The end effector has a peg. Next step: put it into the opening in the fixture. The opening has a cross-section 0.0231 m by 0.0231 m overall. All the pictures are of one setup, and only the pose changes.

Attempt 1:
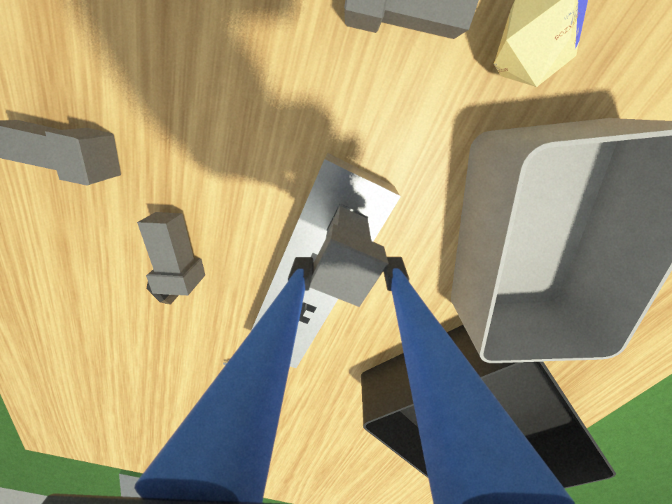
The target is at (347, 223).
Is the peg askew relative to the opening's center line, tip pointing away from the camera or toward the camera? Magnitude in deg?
0°
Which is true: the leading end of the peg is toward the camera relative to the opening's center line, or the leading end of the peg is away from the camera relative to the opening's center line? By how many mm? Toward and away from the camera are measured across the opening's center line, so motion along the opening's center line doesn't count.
away, 0.1 mm
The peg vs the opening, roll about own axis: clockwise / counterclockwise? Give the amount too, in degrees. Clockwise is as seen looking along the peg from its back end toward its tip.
0°
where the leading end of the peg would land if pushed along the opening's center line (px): (347, 224)

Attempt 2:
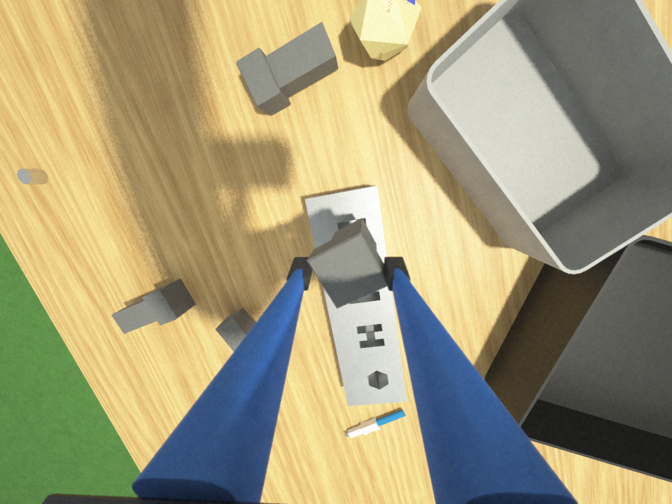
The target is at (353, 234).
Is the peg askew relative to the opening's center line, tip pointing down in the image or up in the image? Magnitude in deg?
up, 4°
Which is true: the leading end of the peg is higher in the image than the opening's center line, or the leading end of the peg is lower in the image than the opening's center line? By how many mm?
higher, 1.5 mm
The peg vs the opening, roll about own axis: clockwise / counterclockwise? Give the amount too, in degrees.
counterclockwise, 19°
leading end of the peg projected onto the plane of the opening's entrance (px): (356, 232)

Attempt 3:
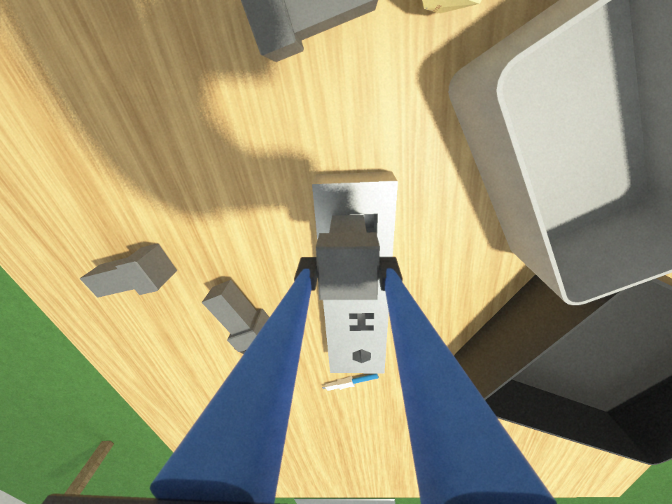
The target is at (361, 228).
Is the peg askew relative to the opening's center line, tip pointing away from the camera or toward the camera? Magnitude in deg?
away, 5°
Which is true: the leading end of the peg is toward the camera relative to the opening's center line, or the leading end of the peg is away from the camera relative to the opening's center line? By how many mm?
toward, 1.1 mm
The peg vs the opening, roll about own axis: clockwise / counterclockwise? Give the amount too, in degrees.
clockwise, 1°
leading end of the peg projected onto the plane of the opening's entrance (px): (347, 228)

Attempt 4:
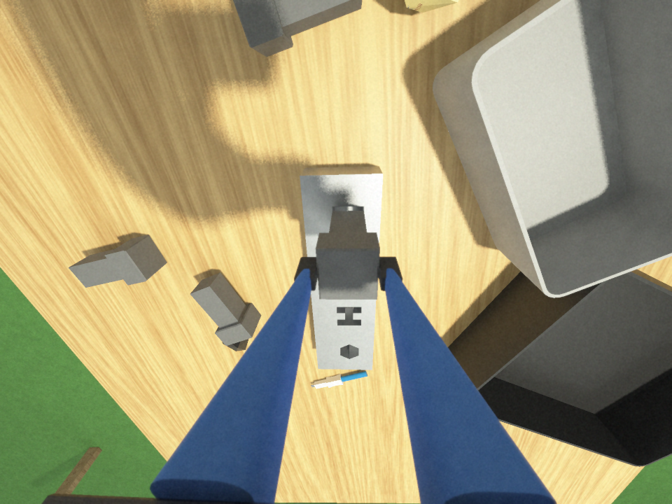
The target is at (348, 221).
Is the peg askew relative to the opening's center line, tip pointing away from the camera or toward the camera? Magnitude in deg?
0°
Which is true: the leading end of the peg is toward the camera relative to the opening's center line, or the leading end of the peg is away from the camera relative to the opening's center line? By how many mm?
0.0 mm
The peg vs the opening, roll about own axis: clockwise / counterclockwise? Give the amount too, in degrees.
0°
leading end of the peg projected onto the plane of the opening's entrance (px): (348, 221)

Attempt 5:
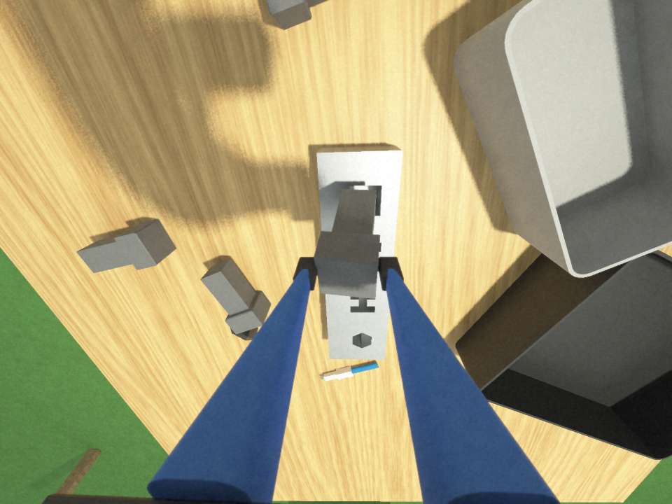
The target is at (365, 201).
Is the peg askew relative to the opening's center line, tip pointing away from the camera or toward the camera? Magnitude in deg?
toward, 18°
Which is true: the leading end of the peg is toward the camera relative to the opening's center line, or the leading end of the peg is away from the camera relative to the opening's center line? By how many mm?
toward, 3.8 mm
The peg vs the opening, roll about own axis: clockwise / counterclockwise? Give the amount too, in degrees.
0°
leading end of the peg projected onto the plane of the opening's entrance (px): (358, 197)

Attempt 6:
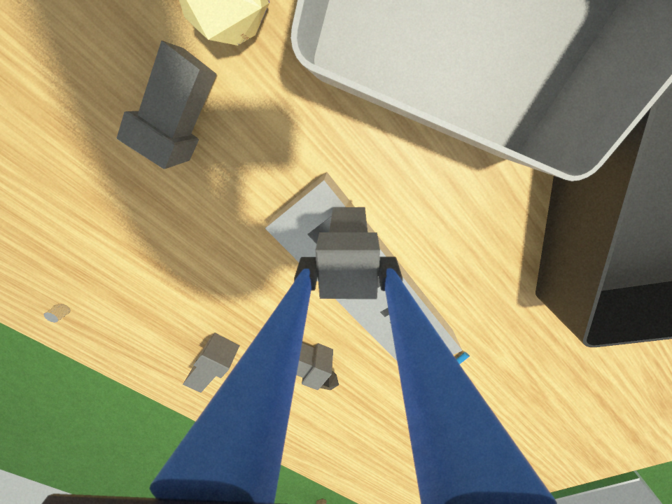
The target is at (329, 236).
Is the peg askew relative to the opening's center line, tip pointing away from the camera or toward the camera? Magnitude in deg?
toward, 3°
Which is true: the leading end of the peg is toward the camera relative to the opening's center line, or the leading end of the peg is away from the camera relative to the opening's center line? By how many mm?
toward, 13.9 mm
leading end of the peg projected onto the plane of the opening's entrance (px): (349, 221)

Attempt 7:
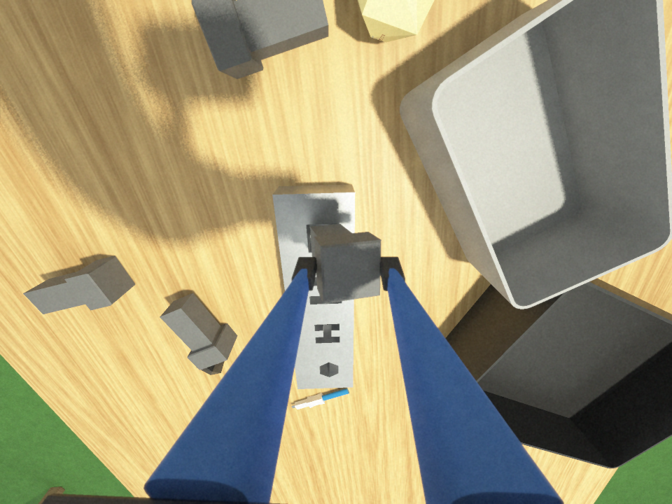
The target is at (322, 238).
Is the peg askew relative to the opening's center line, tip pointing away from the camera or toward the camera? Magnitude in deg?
away, 9°
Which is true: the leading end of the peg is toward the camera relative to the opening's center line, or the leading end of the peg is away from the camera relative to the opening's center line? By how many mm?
toward, 1.4 mm
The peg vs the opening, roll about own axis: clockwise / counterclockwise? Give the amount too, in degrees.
0°
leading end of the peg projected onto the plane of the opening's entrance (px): (326, 237)

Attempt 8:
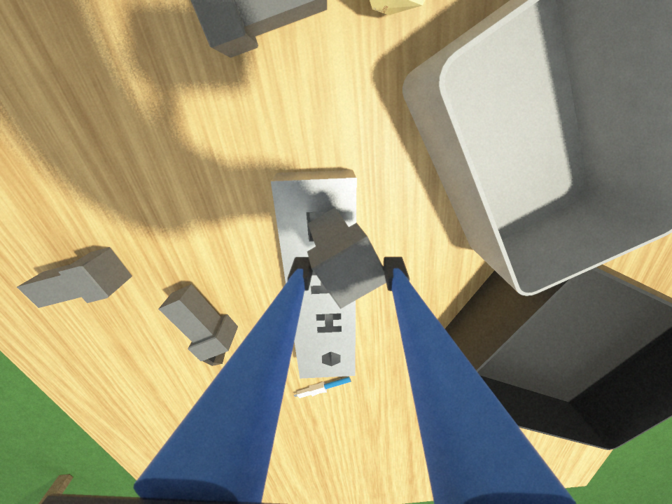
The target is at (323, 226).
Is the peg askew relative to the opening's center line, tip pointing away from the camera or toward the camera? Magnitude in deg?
away, 1°
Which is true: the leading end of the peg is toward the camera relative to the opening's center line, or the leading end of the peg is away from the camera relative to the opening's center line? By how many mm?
toward, 0.4 mm
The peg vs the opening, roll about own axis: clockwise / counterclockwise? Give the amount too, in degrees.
counterclockwise, 26°
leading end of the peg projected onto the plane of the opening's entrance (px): (328, 226)
